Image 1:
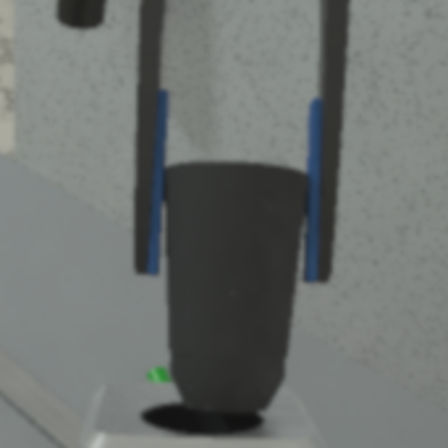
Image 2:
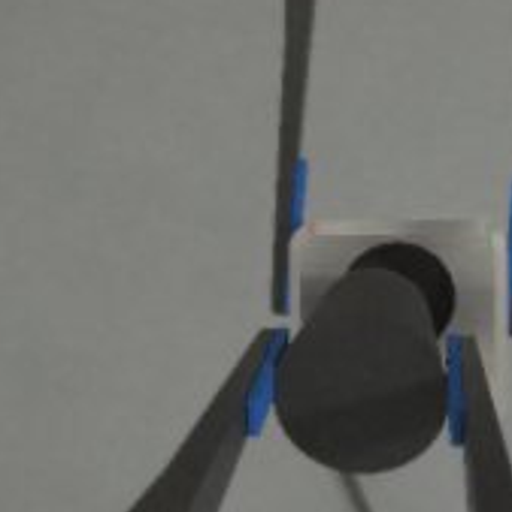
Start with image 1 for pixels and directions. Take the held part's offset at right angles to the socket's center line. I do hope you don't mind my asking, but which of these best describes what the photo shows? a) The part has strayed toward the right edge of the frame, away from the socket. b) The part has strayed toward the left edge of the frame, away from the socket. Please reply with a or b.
a
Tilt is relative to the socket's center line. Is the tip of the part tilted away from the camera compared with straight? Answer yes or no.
no
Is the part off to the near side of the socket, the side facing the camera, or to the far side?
far
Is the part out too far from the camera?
Yes
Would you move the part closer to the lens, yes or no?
Yes
